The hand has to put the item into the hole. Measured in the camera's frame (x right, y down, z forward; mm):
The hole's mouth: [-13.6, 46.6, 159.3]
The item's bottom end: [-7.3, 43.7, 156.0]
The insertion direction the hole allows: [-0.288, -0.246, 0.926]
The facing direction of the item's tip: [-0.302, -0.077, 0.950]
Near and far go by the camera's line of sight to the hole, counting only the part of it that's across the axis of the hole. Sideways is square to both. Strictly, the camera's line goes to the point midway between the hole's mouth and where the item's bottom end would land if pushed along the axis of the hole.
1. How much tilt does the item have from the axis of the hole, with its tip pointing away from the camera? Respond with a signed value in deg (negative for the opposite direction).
9

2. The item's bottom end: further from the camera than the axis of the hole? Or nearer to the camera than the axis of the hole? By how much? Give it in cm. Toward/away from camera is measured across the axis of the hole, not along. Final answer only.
0.2 cm nearer

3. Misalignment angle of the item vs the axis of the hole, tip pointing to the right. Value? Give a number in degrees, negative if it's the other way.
-4

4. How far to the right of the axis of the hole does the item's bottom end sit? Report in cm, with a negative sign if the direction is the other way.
0.6
